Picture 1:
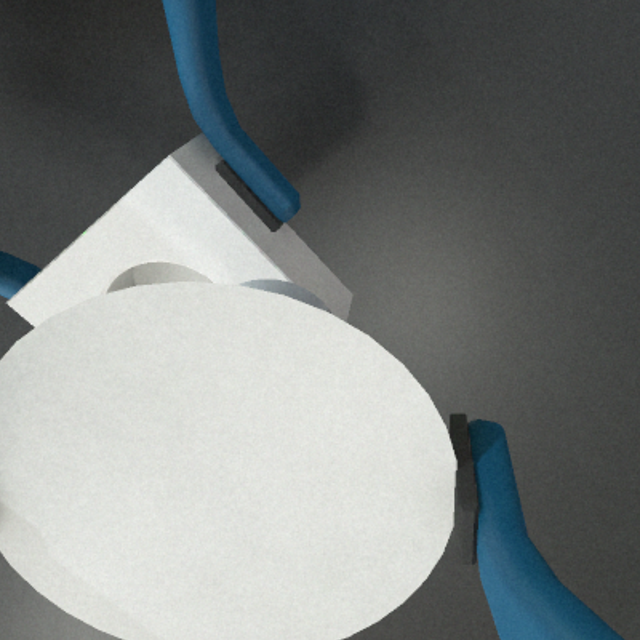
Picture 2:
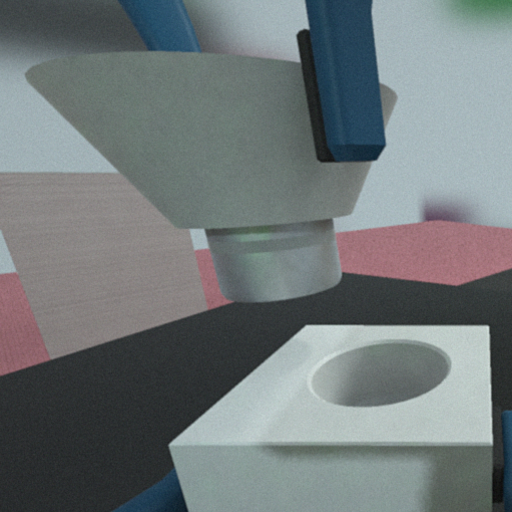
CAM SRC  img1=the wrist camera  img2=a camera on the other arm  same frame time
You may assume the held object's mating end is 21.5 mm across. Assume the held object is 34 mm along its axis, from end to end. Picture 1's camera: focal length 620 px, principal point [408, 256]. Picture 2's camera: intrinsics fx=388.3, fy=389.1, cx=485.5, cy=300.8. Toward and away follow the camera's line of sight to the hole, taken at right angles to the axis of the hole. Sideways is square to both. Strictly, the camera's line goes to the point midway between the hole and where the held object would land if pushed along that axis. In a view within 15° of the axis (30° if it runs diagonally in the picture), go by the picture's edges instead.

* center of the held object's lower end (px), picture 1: [272, 337]
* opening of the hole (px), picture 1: [169, 325]
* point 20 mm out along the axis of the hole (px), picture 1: [119, 392]
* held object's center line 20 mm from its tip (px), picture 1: [246, 418]
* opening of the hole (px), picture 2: [382, 367]
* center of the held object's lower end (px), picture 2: [285, 287]
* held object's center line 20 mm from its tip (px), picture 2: [263, 181]
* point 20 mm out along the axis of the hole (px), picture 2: [372, 261]
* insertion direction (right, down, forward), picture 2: [-0.01, 0.95, 0.32]
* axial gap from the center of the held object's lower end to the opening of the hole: 12.6 mm
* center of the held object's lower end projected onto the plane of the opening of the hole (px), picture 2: [295, 345]
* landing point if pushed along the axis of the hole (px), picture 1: [289, 300]
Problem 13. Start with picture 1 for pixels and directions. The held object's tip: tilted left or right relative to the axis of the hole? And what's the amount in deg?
left, 2 degrees
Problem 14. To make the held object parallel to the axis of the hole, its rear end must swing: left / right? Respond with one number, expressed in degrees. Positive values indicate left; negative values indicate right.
+2
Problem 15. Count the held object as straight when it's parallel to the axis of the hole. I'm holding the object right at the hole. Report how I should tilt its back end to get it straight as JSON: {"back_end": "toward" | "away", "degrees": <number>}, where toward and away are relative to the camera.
{"back_end": "away", "degrees": 3}
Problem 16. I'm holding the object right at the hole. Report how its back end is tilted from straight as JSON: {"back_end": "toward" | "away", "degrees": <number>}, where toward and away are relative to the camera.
{"back_end": "toward", "degrees": 3}
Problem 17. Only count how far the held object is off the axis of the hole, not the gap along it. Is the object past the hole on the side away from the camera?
No
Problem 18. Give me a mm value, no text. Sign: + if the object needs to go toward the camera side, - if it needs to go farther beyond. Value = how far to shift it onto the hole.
-16.4
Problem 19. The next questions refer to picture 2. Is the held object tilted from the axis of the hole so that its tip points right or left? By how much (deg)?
right, 2 degrees
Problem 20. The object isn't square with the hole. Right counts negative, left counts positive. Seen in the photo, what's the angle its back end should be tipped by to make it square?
-2°
